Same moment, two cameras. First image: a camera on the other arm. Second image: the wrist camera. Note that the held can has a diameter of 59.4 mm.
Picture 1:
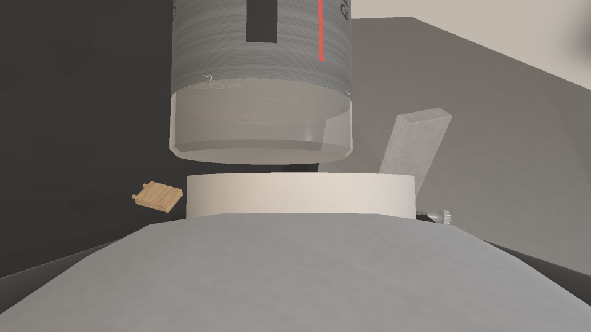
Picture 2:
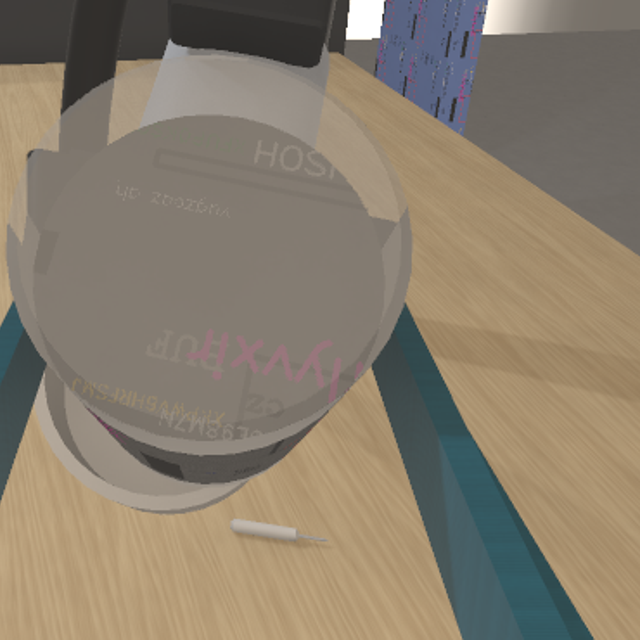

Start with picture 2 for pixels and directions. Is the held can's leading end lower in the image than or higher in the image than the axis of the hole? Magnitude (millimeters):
Lower, 1.6 mm

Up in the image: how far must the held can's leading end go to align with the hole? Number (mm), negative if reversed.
1.6

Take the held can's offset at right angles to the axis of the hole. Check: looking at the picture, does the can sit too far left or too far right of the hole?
Too far right

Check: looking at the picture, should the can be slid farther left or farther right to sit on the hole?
Farther left
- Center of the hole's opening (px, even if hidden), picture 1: (300,177)
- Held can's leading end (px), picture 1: (263,158)
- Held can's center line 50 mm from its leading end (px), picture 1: (264,15)
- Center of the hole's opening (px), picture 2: (163,368)
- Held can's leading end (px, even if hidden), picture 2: (208,370)
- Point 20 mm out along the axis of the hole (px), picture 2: (159,354)
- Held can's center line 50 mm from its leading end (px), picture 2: (208,328)
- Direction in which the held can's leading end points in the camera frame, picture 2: [0.02, 0.39, 0.92]
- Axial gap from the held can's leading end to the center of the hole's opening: 6.5 mm
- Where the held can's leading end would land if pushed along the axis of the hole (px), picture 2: (208,374)
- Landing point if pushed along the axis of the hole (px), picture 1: (263,177)

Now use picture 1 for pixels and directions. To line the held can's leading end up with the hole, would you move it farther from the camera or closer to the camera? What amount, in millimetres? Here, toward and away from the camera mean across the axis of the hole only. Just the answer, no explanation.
Farther, 0.5 mm

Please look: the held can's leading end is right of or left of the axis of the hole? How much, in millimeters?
Left, 12.5 mm

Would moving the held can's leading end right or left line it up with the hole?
Right
